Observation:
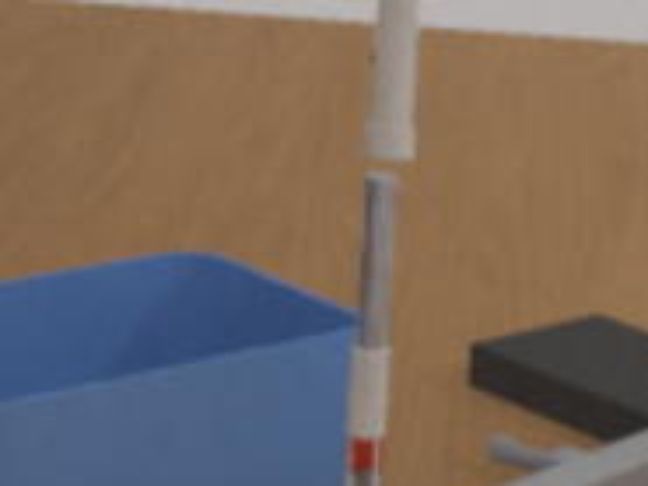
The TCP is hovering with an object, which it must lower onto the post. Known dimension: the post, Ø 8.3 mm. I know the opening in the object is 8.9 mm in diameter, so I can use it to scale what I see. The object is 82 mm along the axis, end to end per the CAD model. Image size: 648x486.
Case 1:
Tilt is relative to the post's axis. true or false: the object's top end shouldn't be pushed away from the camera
true
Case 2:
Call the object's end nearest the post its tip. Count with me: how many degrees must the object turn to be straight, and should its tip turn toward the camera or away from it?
8.1 degrees, away from the camera.
